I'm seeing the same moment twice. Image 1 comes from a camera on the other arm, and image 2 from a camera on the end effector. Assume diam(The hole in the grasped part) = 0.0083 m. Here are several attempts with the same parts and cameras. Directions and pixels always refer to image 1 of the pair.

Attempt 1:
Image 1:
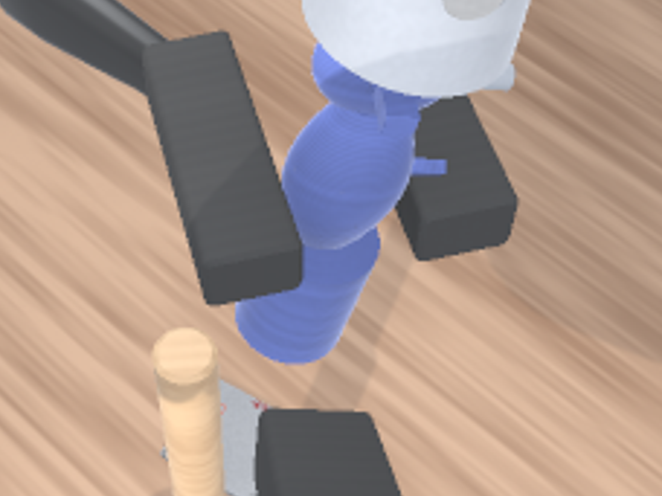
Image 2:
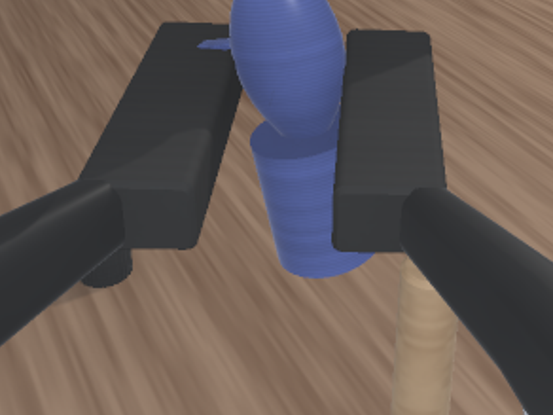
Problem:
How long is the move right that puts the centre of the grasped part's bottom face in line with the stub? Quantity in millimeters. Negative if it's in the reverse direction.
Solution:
-12.0
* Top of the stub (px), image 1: (184, 352)

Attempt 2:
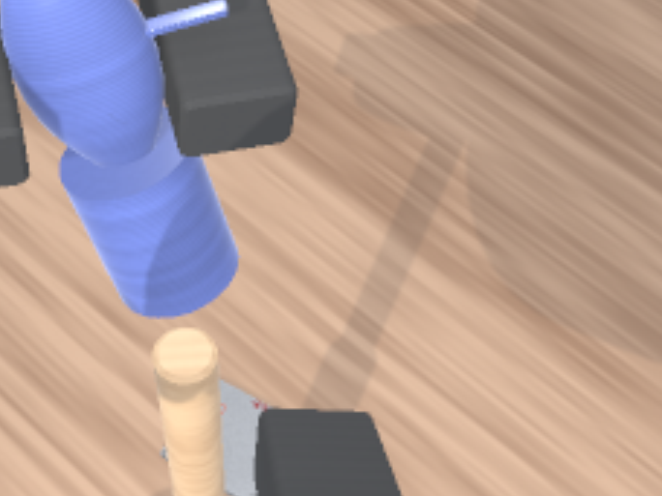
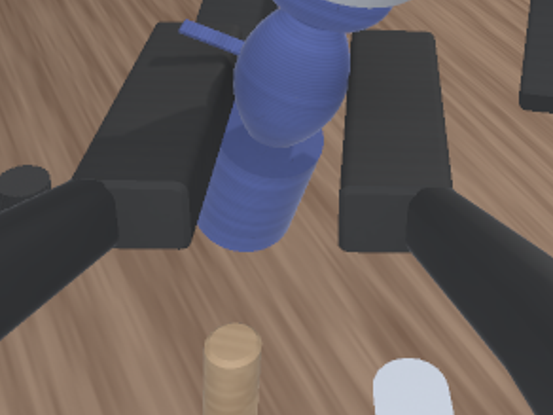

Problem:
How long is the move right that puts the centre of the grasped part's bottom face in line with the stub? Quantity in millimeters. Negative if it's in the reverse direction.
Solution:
-0.2
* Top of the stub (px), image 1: (184, 352)

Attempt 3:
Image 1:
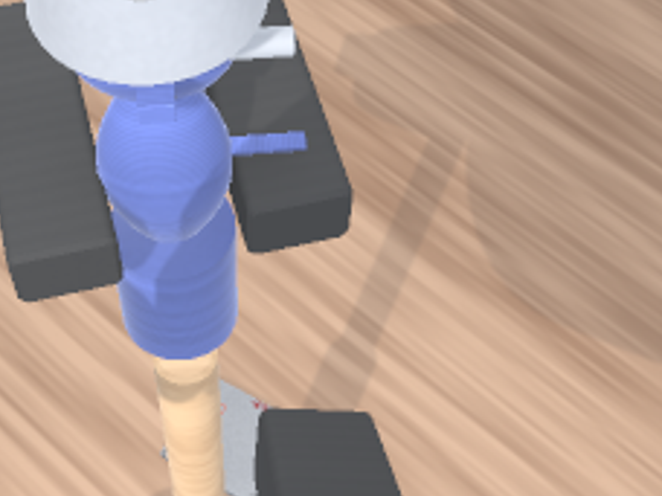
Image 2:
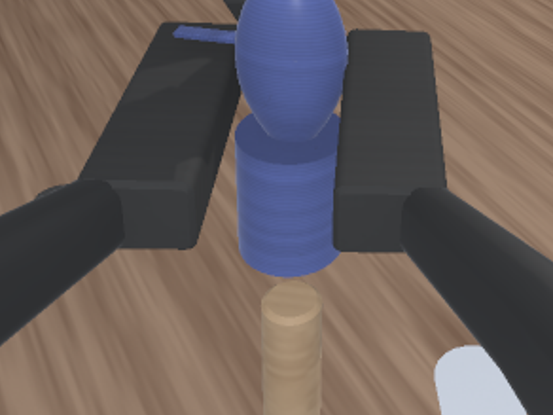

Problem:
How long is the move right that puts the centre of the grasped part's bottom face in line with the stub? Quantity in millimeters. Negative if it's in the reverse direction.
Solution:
0.0
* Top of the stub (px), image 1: (184, 352)

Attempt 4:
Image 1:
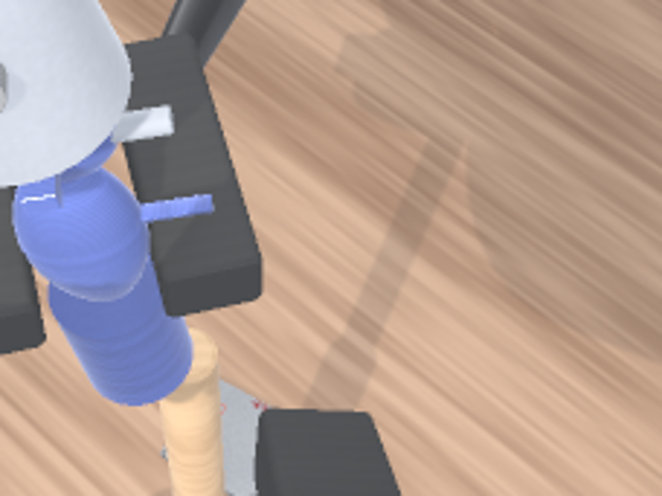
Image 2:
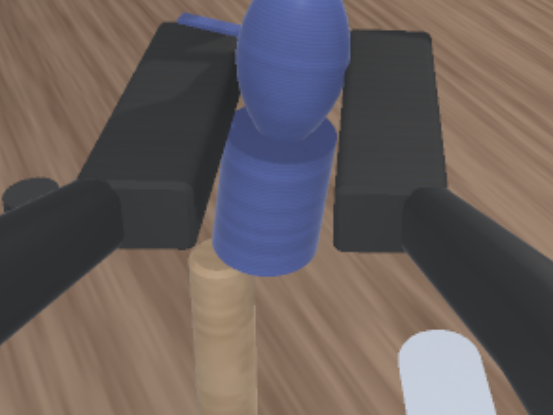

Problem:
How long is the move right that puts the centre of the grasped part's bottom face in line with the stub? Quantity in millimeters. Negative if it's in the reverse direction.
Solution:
+5.2
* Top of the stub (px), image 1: (184, 352)

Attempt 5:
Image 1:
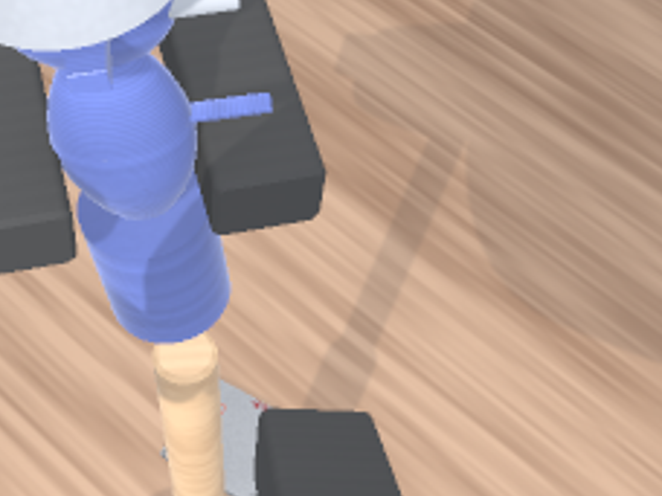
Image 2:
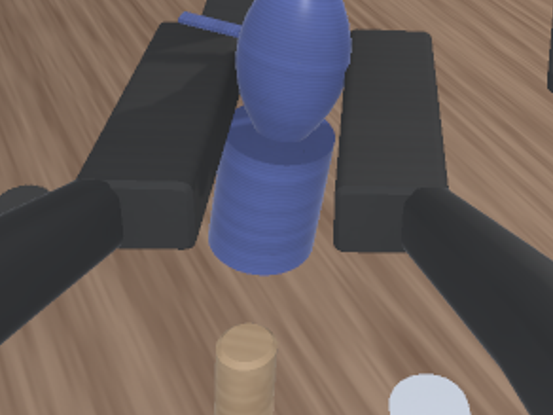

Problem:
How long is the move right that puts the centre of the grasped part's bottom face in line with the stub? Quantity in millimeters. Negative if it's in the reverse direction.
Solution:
+0.8
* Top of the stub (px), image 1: (184, 352)

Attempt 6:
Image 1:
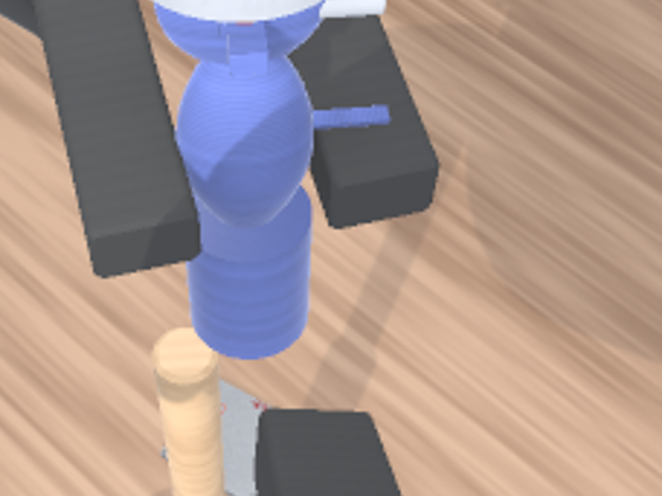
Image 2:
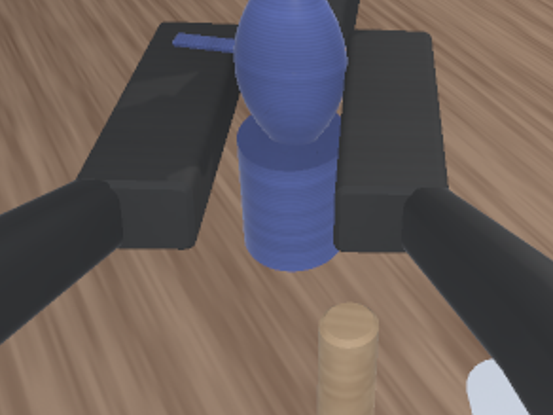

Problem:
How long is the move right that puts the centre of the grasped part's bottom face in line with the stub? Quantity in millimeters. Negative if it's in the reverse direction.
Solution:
-7.4
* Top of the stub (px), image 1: (184, 352)
